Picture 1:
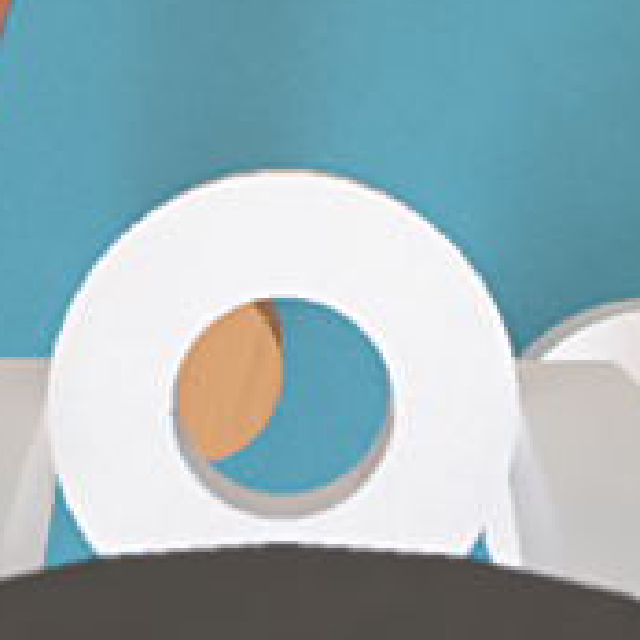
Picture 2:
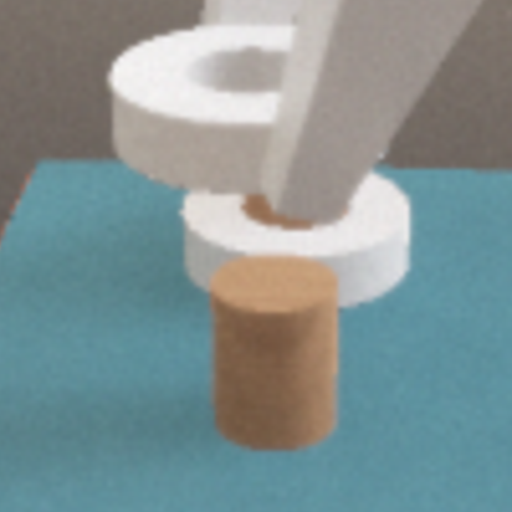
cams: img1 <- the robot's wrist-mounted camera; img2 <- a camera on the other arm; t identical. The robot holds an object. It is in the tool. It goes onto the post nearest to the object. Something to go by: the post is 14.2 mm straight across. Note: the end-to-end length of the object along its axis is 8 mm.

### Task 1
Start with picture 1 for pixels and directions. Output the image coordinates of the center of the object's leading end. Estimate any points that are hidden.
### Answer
(283, 389)
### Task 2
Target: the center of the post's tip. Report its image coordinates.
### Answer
(188, 371)
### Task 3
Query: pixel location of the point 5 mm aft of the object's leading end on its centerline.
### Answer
(283, 400)
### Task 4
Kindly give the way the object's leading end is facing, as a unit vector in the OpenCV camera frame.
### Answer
[-0.02, -0.03, 1.00]
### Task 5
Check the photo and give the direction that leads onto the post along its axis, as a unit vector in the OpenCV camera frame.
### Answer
[-0.02, -0.03, 1.00]
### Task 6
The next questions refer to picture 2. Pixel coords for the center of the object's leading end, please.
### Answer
(251, 139)
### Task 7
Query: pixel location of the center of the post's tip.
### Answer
(274, 281)
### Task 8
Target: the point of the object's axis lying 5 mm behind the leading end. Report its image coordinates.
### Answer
(251, 97)
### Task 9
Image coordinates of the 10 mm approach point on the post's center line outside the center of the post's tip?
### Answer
(273, 200)
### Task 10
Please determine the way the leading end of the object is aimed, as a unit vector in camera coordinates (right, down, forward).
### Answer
[0.02, 0.86, 0.51]
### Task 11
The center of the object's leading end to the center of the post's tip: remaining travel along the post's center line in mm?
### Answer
14.3 mm
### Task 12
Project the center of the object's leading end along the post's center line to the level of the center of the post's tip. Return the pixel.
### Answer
(253, 253)
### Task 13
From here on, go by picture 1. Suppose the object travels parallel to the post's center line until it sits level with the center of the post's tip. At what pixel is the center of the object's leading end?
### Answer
(283, 360)
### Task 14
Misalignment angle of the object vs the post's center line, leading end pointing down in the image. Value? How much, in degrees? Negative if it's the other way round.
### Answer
0
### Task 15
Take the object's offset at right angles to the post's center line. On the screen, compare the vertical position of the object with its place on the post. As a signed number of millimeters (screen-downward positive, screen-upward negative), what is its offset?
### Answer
-0.8 mm
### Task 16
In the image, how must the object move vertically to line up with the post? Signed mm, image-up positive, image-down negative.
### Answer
-0.8 mm
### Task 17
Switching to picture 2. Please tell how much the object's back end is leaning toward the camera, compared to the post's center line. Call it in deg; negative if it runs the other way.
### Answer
0
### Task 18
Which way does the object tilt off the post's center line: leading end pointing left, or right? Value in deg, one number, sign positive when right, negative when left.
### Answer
0
